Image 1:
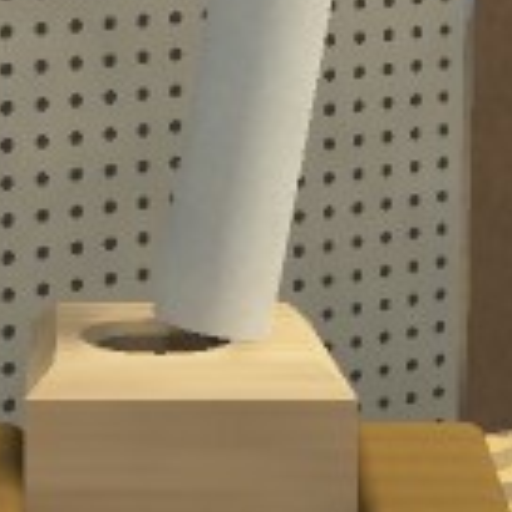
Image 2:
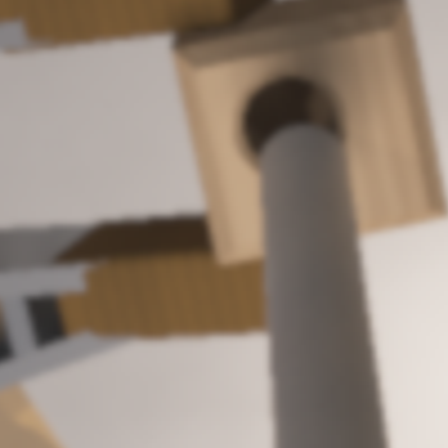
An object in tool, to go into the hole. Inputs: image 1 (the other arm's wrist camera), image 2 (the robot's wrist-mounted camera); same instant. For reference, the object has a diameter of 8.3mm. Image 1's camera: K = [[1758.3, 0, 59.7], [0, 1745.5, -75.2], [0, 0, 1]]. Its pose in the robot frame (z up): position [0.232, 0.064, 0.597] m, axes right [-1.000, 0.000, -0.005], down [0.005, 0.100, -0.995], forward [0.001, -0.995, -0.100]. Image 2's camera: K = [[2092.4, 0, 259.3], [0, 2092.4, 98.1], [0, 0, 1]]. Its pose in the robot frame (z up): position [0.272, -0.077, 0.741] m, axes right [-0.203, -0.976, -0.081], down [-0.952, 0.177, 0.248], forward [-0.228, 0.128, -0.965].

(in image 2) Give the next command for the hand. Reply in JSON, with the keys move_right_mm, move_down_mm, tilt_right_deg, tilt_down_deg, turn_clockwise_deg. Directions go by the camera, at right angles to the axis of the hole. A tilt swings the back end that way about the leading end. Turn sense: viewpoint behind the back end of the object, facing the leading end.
{"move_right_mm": -1.3, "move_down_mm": -3.7, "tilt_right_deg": 0, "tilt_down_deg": -10, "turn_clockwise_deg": 0}
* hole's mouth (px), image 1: [155, 335]
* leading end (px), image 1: [210, 321]
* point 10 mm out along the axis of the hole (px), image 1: [155, 191]
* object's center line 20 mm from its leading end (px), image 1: [262, 40]
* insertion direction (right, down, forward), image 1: [0.00, 1.00, 0.00]
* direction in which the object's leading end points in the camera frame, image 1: [-0.18, 0.98, 0.03]
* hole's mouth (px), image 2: [290, 125]
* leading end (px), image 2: [303, 166]
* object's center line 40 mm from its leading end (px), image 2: [327, 401]
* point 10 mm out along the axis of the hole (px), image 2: [293, 153]
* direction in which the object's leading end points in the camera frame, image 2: [-0.02, -0.40, 0.91]
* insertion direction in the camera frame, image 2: [-0.02, -0.23, 0.97]
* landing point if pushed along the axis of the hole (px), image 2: [303, 164]
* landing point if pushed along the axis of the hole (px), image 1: [210, 333]
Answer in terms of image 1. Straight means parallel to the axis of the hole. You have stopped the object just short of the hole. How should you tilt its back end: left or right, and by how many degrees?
Left, 10°
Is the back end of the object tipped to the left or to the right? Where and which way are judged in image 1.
right
